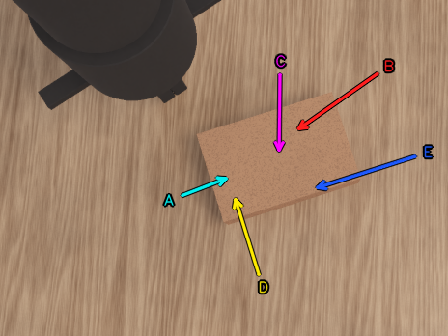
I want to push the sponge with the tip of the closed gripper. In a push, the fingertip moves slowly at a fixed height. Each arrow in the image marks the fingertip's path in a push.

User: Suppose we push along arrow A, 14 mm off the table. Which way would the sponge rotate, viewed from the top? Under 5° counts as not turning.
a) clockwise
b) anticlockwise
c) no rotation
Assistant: c
